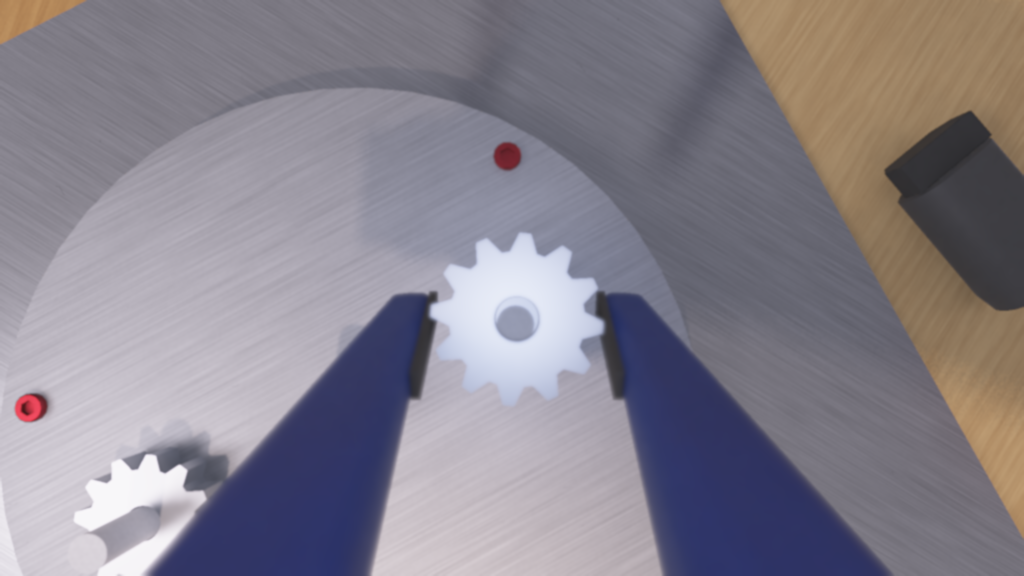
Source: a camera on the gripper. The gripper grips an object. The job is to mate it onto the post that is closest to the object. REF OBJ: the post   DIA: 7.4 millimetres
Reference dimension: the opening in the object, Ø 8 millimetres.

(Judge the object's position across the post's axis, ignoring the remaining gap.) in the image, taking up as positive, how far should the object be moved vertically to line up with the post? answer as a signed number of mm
-1.1 mm
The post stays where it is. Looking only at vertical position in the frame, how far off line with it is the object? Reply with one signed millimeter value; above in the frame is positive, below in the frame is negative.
+1.1 mm
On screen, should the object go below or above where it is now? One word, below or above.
below
